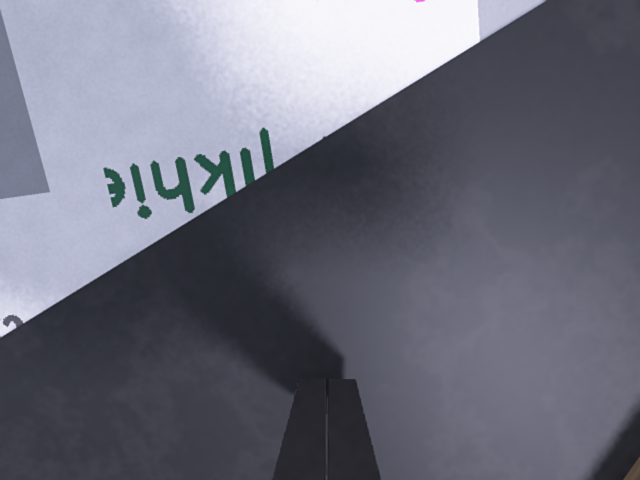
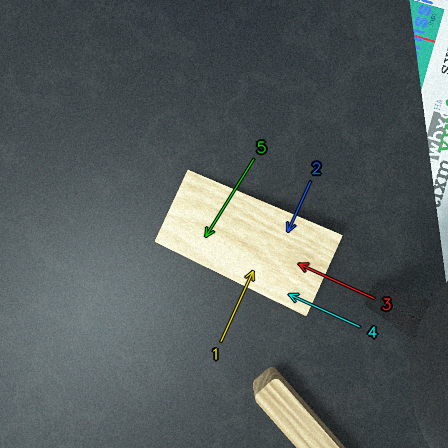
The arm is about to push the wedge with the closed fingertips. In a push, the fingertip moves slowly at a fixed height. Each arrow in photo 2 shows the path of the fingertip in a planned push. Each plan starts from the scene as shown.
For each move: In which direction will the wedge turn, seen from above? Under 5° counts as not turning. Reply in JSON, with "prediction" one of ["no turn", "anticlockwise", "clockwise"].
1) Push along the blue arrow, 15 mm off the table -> {"prediction": "clockwise"}
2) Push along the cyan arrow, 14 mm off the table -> {"prediction": "clockwise"}
